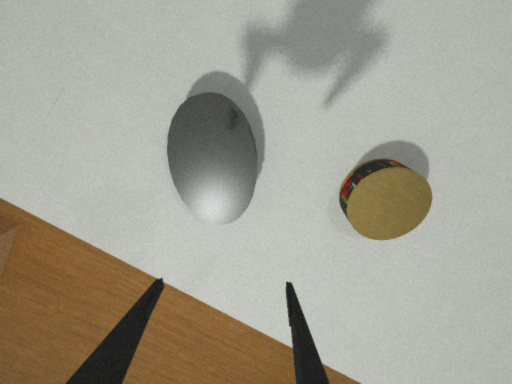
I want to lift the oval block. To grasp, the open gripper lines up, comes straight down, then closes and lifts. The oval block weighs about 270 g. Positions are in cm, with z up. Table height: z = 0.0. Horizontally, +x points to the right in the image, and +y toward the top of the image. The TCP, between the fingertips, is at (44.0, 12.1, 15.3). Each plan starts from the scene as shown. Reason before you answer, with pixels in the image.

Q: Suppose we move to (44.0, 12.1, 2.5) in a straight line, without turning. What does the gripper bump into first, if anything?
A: Path of the gripper's tip: (224, 284) to (241, 194)
Height above the table: 15.3 cm to 2.5 cm
After 12.2 cm, a finger hits the oval block at (206, 198).
Answer: The oval block

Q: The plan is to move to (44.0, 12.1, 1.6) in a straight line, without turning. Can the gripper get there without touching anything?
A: Path of the gripper's tip: (224, 284) to (242, 190)
Height above the table: 15.3 cm to 1.6 cm
After 12.1 cm, a finger hits the oval block at (206, 198).
Answer: No
